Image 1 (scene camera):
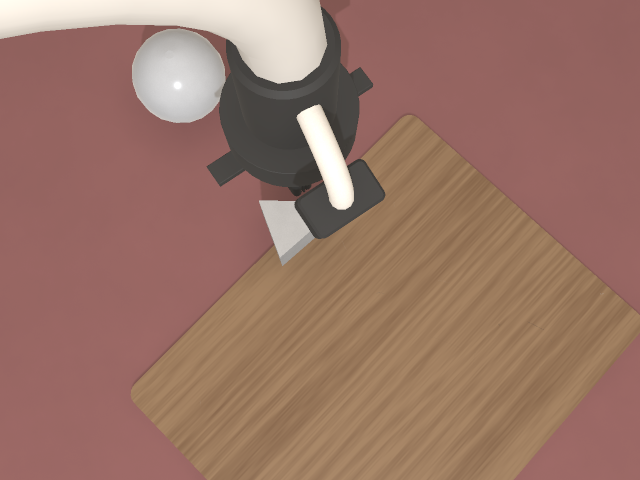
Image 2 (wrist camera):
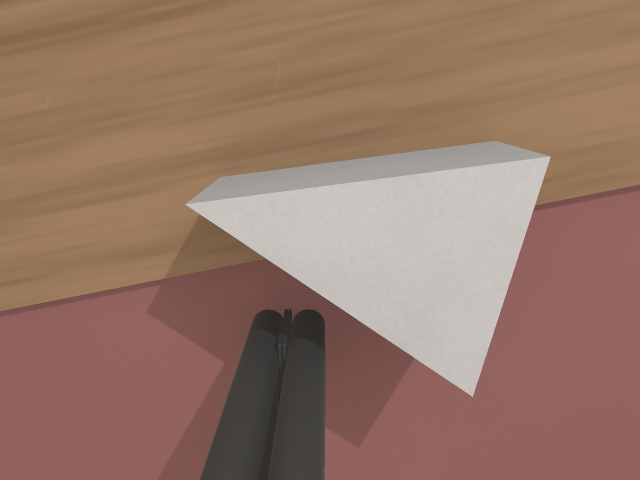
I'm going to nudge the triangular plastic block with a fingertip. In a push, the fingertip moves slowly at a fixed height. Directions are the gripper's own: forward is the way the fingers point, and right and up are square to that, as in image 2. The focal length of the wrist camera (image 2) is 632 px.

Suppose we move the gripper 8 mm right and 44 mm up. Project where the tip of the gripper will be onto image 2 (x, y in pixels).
[319, 172]

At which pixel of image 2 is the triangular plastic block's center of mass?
[392, 234]

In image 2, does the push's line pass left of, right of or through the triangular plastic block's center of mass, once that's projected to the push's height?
Left of it

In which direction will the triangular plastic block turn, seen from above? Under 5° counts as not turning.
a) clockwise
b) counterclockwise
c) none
a
